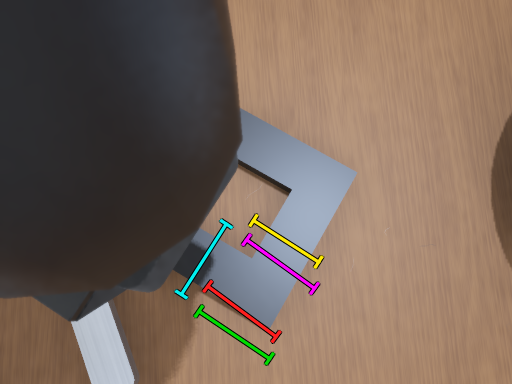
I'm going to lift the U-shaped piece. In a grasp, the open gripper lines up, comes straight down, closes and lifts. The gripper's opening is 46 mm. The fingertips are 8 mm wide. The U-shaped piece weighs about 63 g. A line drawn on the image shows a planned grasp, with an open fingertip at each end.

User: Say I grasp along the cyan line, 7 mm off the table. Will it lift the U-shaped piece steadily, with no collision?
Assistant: Yes.
